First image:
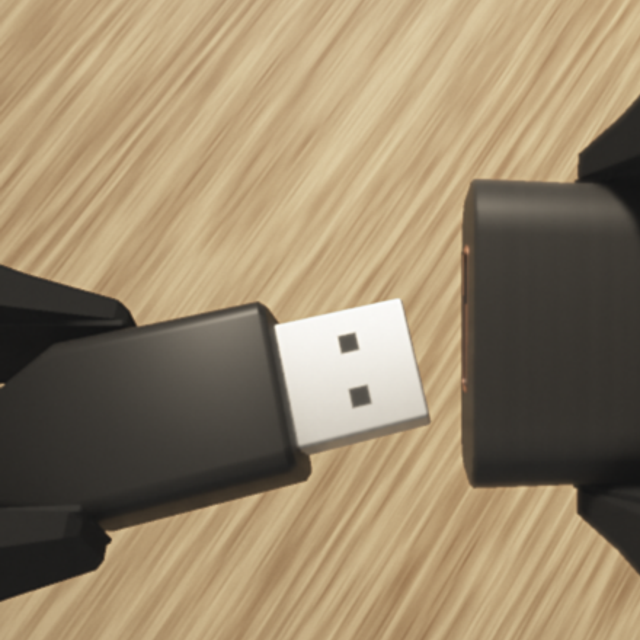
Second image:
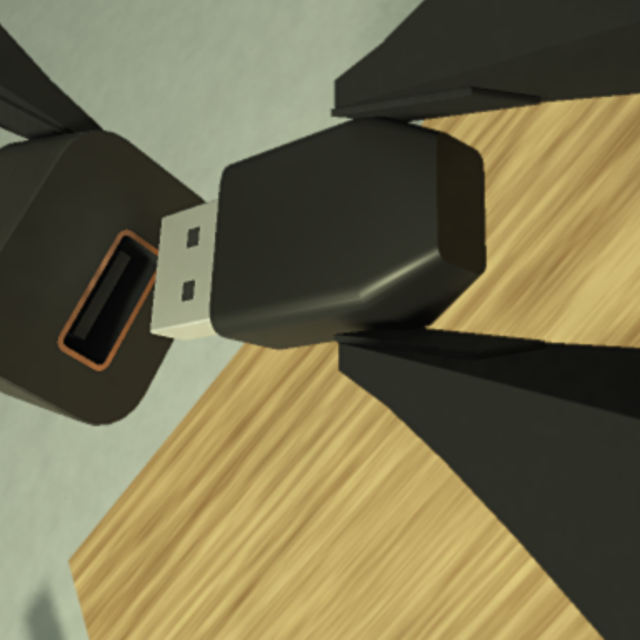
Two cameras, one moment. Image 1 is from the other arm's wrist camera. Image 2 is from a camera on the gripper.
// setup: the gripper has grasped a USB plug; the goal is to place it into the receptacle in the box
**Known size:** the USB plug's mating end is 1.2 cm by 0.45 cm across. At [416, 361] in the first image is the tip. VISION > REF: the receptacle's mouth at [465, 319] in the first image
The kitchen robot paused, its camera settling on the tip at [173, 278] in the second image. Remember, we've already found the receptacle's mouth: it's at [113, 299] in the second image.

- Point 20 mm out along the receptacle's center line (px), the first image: [241, 317]
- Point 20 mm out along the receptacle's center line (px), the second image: [226, 315]
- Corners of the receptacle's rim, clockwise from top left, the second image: [124, 232], [162, 258], [101, 367], [60, 343]
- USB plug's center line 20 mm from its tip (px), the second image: [314, 241]
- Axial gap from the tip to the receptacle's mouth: 4.5 mm
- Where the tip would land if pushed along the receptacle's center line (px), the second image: [150, 276]
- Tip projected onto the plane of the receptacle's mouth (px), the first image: [464, 361]
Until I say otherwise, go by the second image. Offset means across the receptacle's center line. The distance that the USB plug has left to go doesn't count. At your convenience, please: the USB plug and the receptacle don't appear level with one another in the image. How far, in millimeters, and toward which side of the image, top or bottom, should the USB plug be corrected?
Toward the bottom, 2.8 mm
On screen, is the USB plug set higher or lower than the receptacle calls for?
higher
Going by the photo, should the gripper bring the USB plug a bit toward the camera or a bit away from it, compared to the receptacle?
A bit toward the camera, 3.8 mm.
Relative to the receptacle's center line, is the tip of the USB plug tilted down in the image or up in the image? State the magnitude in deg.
13 degrees down
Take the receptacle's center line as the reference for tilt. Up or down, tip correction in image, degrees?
Up 13°
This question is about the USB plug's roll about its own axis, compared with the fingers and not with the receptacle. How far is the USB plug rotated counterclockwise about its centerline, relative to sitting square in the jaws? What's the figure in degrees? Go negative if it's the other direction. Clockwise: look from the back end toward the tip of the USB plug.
-16
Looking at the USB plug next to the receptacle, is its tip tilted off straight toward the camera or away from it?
Its tip is tilted off toward the camera.
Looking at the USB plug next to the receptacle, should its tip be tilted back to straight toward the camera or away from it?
Its tip should be tilted back away from the camera.
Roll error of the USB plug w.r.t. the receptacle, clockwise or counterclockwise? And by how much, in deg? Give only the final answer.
18 degrees counterclockwise
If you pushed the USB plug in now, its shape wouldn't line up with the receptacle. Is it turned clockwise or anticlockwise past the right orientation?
It's turned anticlockwise past it.
